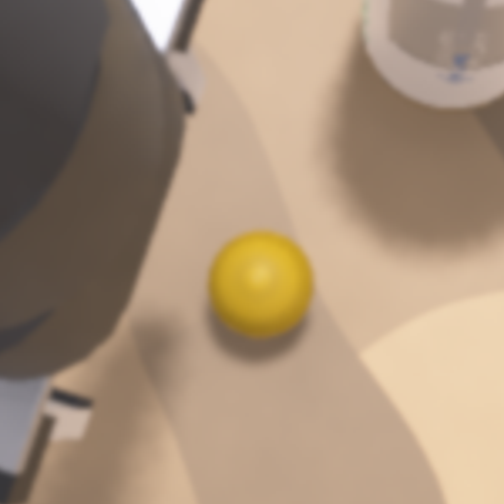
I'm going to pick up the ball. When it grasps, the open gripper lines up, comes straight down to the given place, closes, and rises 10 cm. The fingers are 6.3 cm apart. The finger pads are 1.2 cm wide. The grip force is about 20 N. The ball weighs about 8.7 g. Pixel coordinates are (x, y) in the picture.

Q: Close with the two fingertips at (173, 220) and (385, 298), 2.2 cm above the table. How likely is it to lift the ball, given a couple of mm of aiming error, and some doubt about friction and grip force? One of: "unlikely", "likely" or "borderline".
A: borderline
